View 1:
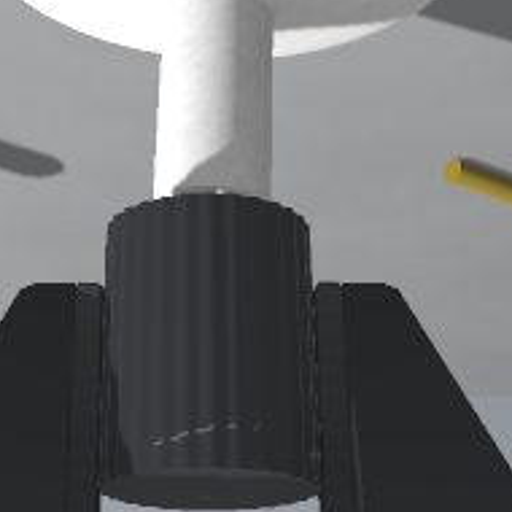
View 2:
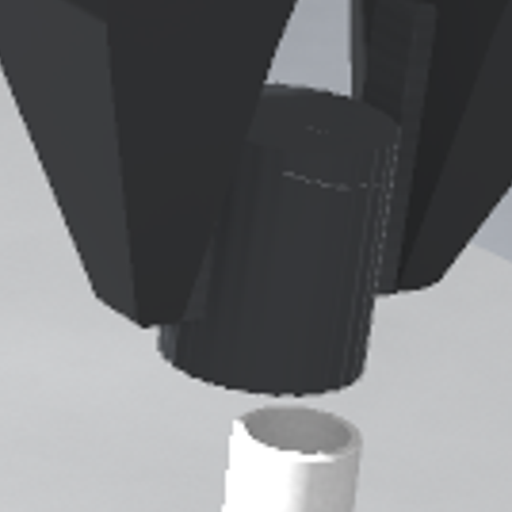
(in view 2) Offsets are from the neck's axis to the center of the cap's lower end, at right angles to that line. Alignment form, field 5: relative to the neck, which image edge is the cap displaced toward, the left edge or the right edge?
Left edge
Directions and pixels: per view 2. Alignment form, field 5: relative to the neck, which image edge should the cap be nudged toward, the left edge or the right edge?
Right edge
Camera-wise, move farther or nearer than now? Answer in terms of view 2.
Nearer
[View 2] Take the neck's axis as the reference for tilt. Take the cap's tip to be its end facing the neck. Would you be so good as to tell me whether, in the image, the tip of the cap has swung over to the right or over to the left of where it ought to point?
It has swung 2° over to the left.
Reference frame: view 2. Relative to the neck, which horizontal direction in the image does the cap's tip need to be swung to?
Right
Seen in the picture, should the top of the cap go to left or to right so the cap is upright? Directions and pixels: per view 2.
left
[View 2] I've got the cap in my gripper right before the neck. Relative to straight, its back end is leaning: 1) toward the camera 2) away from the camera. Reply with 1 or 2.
2
